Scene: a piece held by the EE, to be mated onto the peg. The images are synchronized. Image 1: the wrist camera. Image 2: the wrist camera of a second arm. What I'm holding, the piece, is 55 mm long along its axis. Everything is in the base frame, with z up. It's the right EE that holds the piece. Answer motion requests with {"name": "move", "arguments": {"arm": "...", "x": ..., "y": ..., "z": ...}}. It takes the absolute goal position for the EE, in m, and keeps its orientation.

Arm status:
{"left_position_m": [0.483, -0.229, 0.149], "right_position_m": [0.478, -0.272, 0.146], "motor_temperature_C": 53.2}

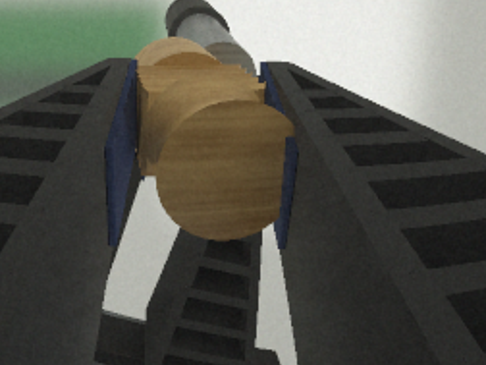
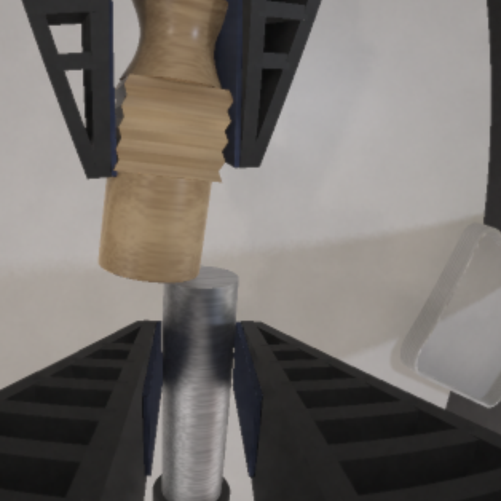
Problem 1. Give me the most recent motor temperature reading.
53.2 C

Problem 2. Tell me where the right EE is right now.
[0.478, -0.272, 0.146]
